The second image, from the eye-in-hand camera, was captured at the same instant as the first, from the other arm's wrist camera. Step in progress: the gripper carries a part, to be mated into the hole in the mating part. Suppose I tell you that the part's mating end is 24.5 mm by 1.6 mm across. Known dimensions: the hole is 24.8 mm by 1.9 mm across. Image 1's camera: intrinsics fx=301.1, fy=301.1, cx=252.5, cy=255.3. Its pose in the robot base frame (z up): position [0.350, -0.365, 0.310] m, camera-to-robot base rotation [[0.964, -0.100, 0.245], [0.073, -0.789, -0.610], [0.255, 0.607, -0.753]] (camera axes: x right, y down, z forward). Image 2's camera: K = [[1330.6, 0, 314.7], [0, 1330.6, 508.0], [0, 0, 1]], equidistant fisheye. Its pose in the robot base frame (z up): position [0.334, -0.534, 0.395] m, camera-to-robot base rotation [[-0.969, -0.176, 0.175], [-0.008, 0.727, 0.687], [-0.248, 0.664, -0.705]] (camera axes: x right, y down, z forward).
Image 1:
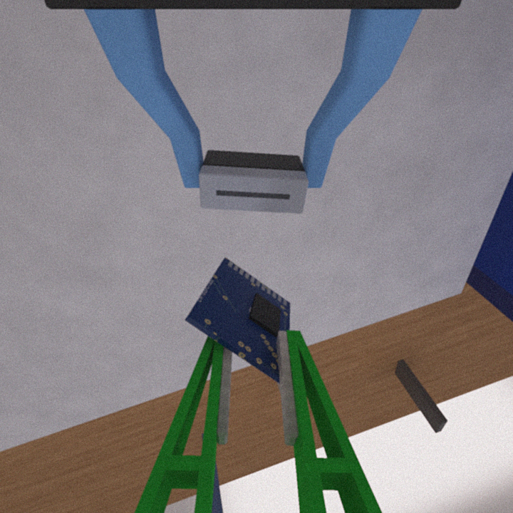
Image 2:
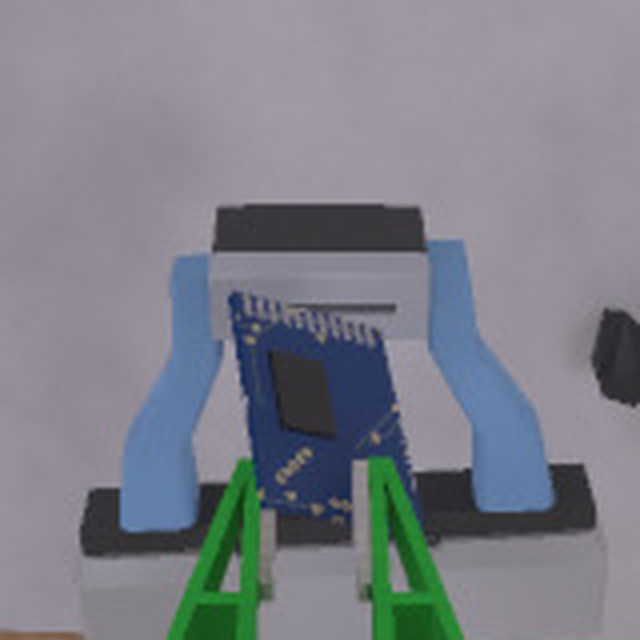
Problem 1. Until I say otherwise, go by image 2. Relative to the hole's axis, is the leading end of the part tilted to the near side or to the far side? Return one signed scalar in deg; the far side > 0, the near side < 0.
-17
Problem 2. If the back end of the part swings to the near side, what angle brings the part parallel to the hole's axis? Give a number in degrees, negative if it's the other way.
17
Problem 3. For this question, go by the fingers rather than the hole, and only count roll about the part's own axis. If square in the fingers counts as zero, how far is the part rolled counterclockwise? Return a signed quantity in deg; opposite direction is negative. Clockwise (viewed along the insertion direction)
-32
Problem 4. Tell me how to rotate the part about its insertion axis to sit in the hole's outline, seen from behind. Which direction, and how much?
Counterclockwise, 30 degrees
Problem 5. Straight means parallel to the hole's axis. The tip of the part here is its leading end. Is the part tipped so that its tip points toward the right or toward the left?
Its tip points toward the left.
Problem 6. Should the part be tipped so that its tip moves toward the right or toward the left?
Its tip should move toward the right.
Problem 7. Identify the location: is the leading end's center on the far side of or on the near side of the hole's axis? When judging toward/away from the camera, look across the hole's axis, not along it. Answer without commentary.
Near side
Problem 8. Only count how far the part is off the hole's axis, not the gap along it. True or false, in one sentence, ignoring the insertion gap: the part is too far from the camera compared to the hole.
False, it is not too far from the camera.
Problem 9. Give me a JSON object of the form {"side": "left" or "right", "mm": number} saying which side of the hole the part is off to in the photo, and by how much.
{"side": "left", "mm": 2.0}
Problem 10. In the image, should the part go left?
No
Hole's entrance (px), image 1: x=253, y=194
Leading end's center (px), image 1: x=256, y=281
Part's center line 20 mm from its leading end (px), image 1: x=247, y=316
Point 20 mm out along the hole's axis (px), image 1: x=253, y=226
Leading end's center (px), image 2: x=306, y=312
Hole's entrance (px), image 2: x=319, y=308
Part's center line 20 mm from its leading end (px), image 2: x=328, y=430
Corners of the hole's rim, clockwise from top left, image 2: x=243, y=304, x=395, y=304, x=395, y=313, x=243, y=313
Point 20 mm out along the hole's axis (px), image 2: x=320, y=384
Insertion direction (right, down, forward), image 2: [0.00, -0.69, 0.73]
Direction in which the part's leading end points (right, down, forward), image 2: [-0.15, -0.86, 0.48]
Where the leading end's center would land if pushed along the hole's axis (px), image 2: x=306, y=221
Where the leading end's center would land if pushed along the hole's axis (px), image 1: x=255, y=236
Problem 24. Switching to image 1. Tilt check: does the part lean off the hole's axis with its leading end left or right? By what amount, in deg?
7 degrees right
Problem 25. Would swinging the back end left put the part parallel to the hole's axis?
No
